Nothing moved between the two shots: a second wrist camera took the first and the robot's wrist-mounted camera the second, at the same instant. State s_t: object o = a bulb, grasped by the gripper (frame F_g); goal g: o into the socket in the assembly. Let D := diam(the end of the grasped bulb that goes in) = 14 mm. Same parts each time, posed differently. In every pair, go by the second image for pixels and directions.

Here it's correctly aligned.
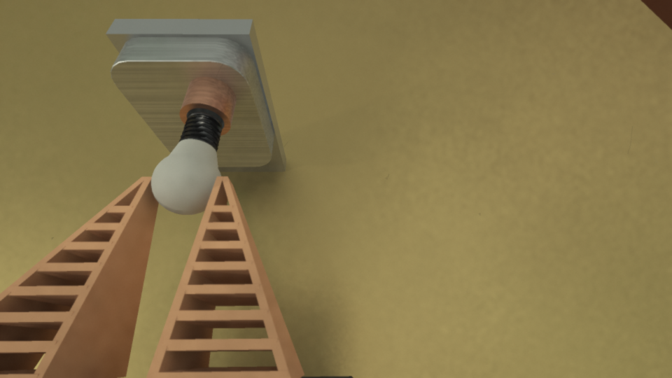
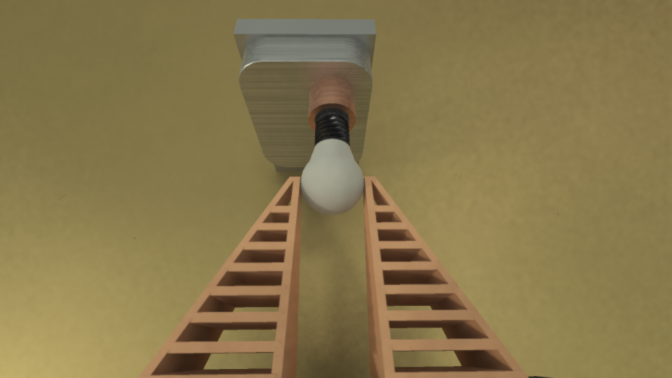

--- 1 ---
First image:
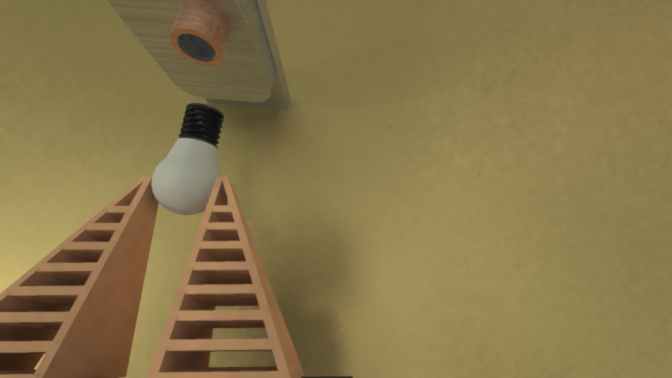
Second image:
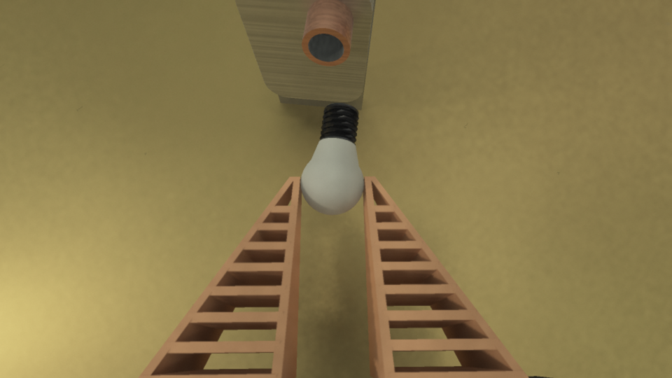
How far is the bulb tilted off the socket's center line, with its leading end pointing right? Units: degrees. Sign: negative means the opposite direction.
0

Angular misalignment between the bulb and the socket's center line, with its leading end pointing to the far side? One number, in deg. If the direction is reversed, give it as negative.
-6

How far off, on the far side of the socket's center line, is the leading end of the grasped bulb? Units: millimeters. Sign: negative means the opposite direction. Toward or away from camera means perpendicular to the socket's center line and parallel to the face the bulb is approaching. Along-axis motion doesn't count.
+2.4
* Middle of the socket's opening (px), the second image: (326, 48)

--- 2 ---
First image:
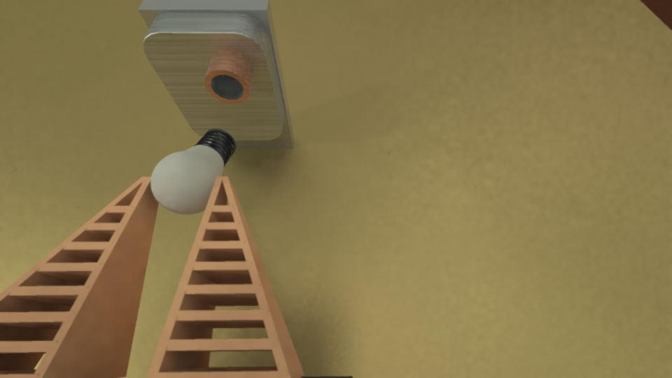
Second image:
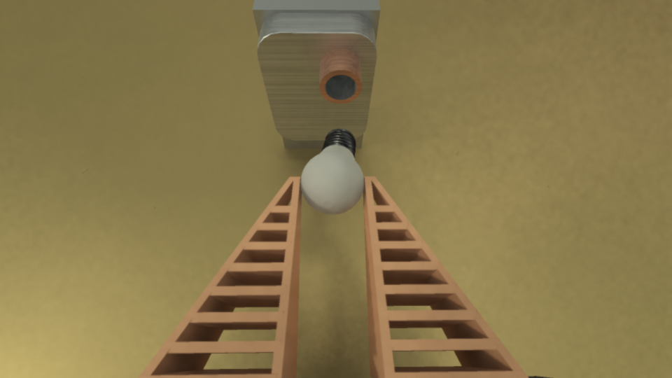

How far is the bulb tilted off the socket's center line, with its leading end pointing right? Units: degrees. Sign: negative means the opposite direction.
+6

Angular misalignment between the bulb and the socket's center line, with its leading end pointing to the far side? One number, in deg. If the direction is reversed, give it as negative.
+21

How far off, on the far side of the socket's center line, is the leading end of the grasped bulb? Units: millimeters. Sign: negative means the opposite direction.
+6.7
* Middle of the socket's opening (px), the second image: (340, 87)

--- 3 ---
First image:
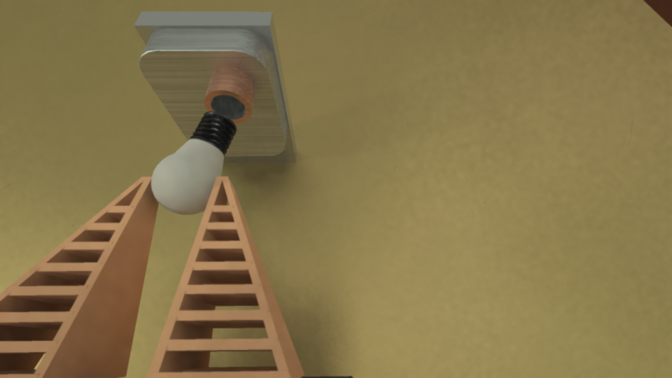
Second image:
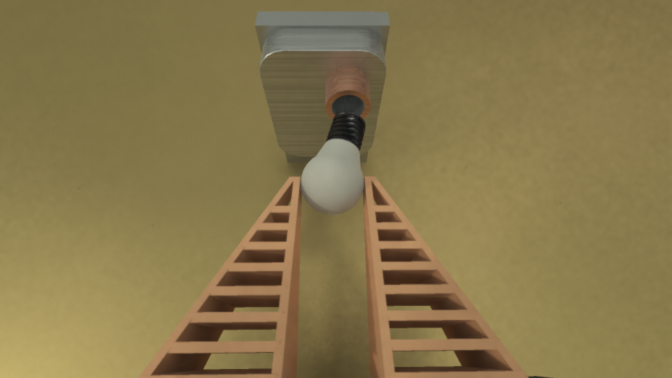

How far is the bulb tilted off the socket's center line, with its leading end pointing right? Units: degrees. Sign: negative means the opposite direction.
+15

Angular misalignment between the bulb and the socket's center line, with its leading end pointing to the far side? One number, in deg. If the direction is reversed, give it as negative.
-2

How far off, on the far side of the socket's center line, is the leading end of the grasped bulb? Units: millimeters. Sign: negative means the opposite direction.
-3.5
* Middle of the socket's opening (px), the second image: (348, 107)

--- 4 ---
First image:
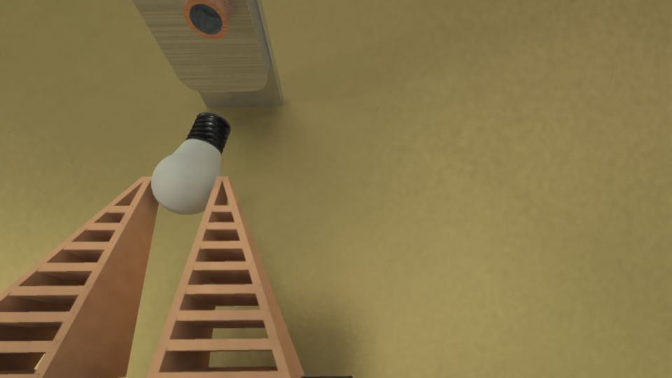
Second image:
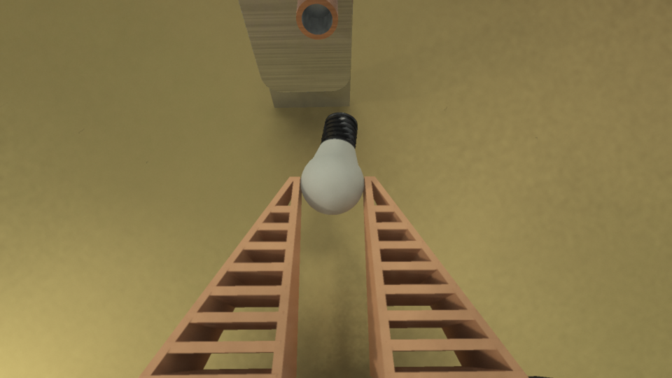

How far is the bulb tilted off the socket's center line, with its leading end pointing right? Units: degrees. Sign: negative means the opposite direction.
+8

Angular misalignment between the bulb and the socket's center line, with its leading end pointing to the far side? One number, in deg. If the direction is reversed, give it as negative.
0

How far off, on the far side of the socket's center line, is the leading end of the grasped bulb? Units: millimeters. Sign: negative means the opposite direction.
+10.6
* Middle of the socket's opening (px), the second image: (317, 20)

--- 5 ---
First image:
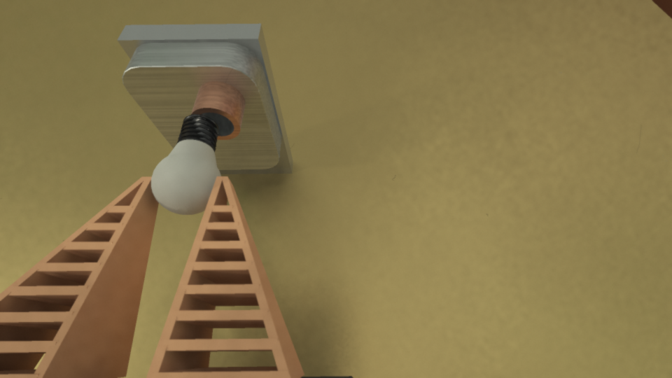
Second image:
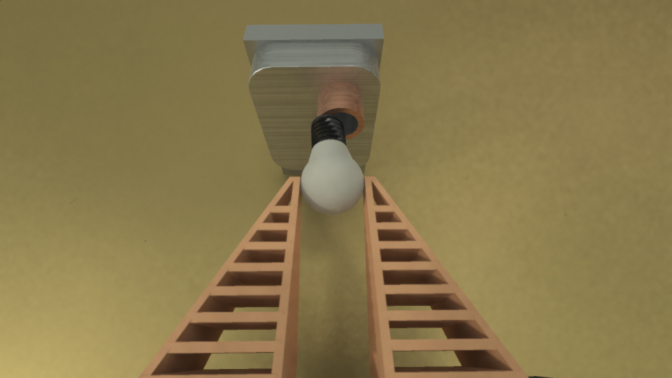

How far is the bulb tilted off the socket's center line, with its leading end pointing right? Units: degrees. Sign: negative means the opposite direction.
-4

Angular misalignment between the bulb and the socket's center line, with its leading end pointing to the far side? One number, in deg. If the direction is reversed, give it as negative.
+3

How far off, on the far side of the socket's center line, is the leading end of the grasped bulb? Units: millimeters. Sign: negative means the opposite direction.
-0.4
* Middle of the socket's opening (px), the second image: (340, 125)
